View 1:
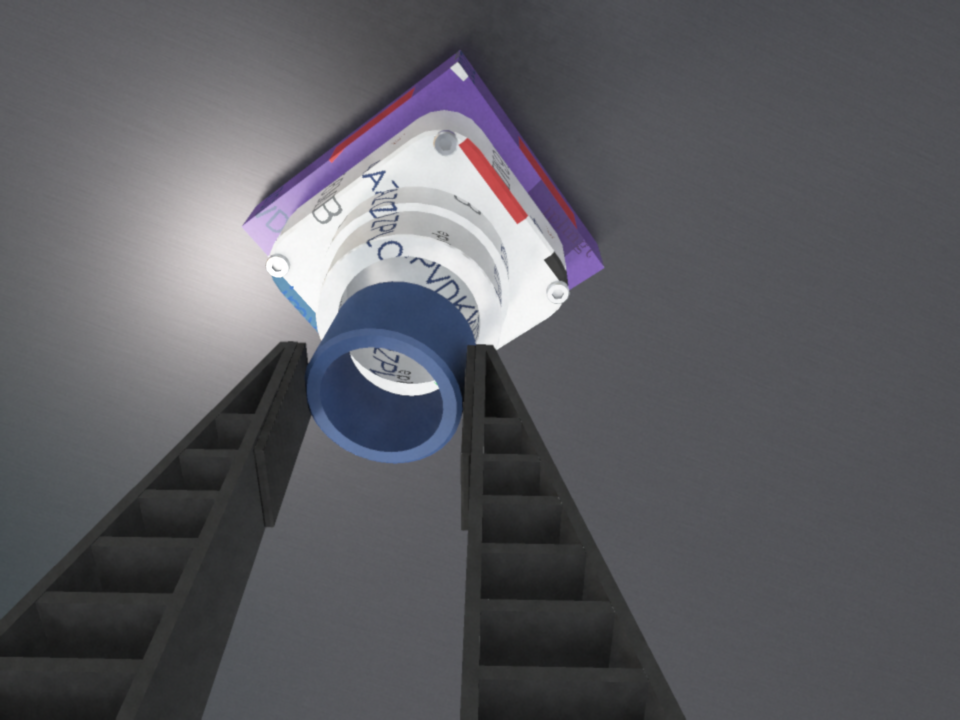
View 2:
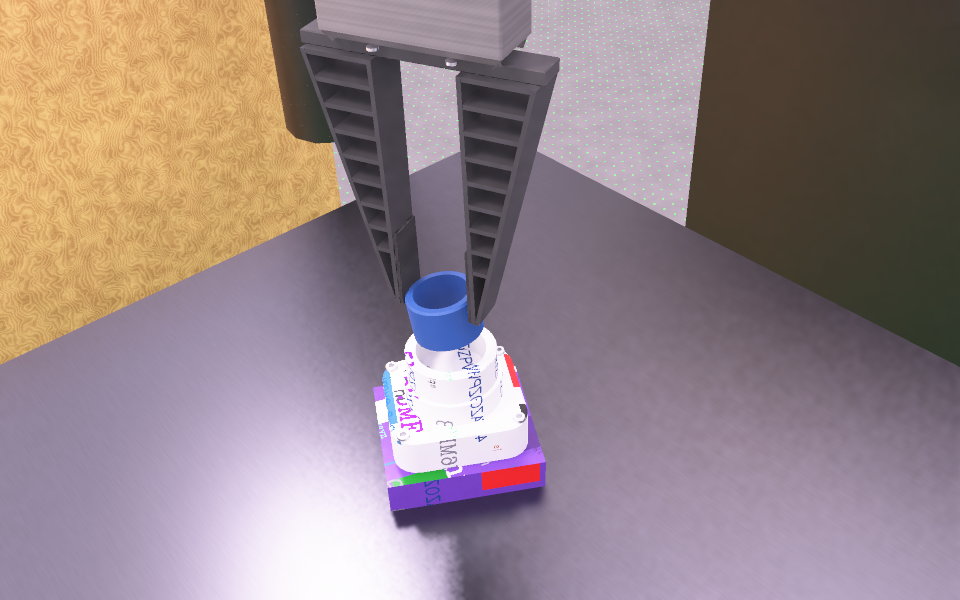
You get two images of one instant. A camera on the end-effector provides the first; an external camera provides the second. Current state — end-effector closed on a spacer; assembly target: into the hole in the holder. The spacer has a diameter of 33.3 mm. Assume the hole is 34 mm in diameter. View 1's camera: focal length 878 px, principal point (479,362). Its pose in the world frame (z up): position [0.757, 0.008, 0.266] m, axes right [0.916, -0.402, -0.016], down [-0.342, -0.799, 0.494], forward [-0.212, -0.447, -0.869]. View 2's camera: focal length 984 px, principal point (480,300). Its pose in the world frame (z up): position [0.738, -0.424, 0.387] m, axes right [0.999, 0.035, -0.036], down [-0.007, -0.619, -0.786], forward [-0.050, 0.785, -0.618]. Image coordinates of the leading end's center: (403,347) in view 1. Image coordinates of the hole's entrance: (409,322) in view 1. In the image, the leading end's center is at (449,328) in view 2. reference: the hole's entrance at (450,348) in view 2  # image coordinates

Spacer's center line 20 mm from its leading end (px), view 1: (383,397)
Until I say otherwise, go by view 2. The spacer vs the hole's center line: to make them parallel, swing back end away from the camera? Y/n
No
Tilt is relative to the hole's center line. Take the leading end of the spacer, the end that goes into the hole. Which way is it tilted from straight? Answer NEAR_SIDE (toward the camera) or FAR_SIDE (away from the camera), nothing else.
NEAR_SIDE
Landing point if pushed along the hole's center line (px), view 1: (408,322)
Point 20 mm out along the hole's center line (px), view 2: (448,315)
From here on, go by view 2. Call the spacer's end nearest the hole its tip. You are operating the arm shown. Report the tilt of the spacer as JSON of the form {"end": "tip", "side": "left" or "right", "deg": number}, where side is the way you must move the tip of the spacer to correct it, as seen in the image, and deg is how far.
{"end": "tip", "side": "left", "deg": 7}
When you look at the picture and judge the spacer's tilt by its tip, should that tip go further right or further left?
The tip should go further left.
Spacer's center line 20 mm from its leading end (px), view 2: (441,294)
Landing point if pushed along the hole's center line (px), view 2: (450,348)
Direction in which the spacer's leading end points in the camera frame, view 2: [0.16, 0.79, 0.60]
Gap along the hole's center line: 12.3 mm
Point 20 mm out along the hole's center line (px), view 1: (401,364)
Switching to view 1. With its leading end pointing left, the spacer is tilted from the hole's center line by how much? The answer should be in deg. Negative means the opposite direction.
-6
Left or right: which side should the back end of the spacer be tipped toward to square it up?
Right
